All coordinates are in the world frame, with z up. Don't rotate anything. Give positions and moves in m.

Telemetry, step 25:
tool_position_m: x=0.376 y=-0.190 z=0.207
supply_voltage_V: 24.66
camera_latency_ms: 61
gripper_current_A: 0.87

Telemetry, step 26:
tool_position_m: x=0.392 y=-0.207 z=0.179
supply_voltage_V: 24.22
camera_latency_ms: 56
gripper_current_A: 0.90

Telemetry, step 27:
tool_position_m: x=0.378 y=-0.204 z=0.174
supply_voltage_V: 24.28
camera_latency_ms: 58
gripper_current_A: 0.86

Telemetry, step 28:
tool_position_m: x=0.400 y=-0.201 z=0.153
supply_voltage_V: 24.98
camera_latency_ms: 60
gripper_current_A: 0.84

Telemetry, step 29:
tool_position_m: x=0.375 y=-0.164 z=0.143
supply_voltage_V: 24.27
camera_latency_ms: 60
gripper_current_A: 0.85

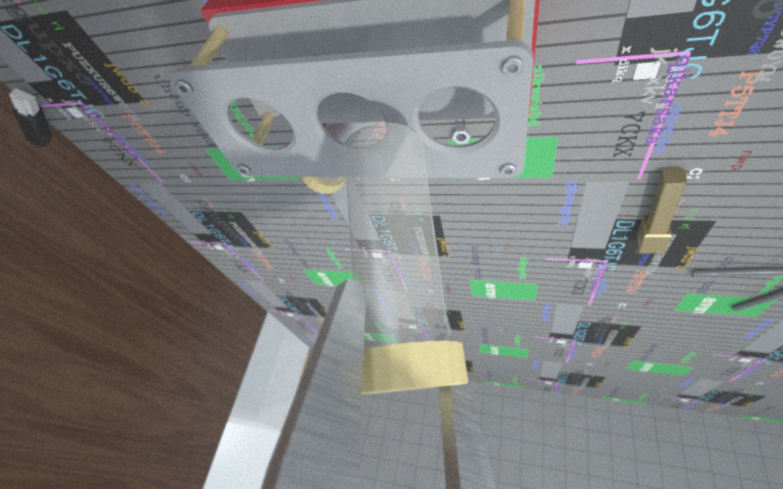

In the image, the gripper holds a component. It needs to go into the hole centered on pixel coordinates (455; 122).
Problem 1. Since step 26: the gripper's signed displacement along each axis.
x=-0.017 y=0.043 z=-0.036

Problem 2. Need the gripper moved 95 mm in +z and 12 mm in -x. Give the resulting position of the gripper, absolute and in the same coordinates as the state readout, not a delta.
x=0.363 y=-0.164 z=0.238

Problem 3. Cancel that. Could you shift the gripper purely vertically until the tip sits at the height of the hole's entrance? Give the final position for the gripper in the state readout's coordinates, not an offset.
x=0.375 y=-0.164 z=0.128

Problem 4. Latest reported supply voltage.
24.27 V
